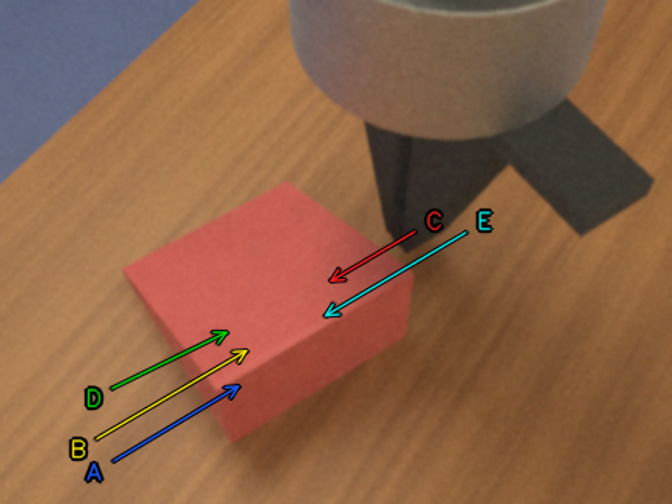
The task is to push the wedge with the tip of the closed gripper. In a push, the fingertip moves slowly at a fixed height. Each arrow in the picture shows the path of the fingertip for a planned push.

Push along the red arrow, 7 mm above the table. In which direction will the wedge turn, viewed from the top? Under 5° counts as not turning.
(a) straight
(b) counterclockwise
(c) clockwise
a
